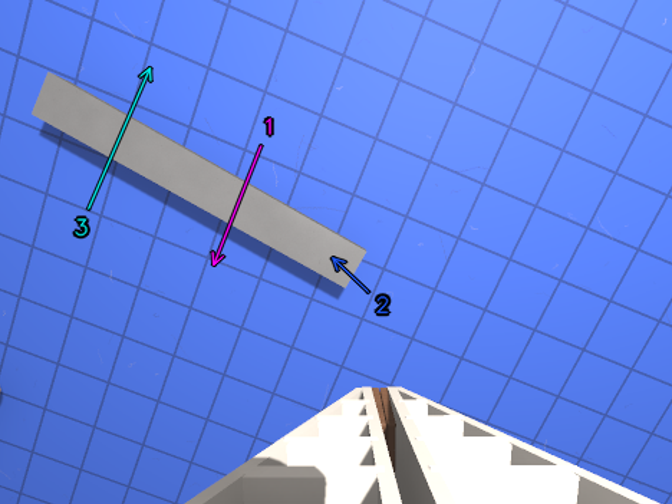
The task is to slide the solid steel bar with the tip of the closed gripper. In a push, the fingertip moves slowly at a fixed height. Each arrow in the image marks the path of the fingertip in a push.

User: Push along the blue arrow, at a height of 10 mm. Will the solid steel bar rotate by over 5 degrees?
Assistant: No.
